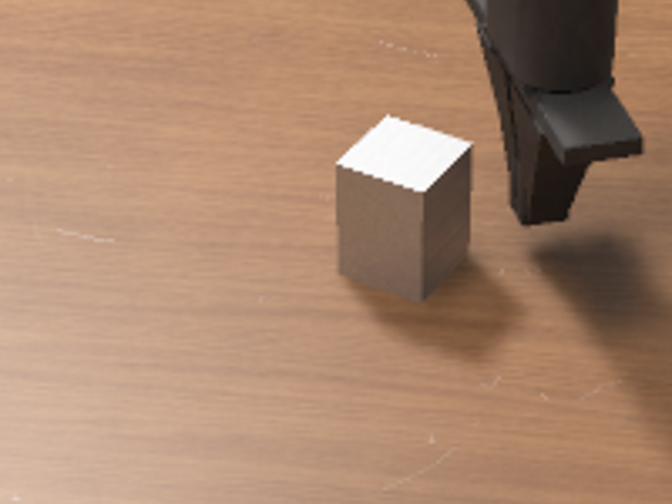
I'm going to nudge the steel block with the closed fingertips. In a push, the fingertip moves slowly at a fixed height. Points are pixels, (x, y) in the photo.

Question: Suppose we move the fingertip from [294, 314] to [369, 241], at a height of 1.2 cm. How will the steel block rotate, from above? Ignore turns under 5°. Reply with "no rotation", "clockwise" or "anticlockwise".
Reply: clockwise
